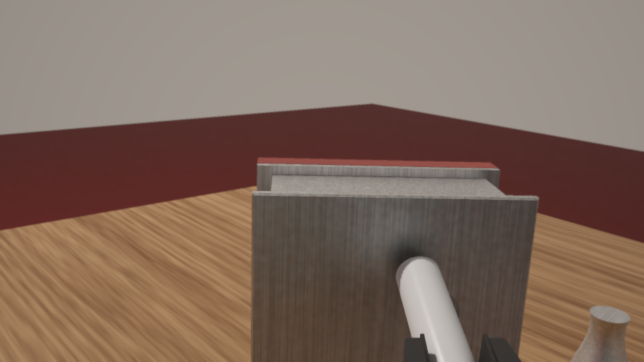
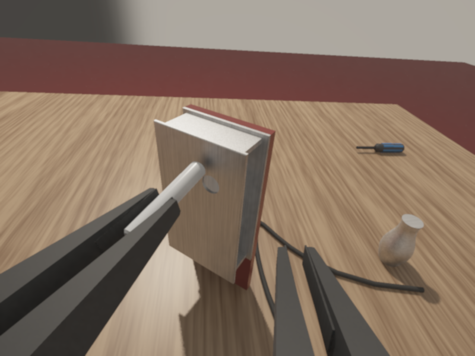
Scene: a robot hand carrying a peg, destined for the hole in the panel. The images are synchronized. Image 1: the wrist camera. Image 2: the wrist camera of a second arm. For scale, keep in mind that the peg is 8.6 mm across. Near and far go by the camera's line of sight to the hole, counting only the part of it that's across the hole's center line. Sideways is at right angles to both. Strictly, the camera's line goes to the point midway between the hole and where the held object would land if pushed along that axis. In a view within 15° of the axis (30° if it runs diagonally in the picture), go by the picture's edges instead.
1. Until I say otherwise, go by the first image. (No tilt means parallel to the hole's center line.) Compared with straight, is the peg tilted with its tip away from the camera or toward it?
It's tilted with its tip toward the camera.
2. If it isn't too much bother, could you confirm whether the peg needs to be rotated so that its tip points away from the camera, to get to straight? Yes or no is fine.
Yes
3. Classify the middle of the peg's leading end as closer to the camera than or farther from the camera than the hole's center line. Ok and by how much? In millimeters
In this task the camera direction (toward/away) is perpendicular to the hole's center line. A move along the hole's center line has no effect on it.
Closer, 11.6 mm
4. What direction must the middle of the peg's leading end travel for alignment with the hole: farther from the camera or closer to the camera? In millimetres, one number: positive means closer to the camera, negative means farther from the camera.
-11.6
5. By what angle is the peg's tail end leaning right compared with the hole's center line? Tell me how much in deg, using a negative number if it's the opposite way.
-6
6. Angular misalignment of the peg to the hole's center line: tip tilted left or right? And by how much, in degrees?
Right, 6°
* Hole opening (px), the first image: (432, 314)
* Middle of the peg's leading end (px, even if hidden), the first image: (416, 271)
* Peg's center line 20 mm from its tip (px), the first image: (439, 342)
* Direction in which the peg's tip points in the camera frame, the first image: [-0.06, -0.46, 0.89]
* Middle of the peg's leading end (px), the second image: (199, 167)
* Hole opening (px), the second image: (210, 184)
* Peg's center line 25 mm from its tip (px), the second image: (166, 201)
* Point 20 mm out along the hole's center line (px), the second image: (185, 205)
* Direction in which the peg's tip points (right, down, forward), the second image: [0.52, -0.64, 0.57]
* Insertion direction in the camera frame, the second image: [0.52, -0.47, 0.71]
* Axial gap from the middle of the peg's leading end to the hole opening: 2.8 mm
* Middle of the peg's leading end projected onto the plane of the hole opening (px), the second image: (203, 164)
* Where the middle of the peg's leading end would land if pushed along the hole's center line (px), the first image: (413, 266)
